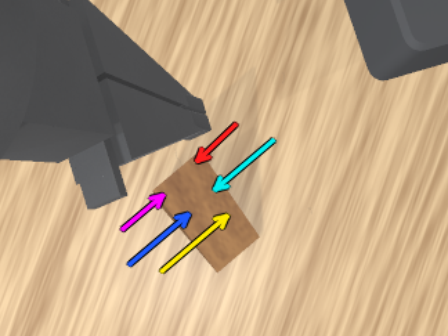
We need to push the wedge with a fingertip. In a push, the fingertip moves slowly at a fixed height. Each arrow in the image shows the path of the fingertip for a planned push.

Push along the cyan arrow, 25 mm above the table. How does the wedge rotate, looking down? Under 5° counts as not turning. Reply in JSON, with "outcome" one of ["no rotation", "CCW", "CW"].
{"outcome": "no rotation"}
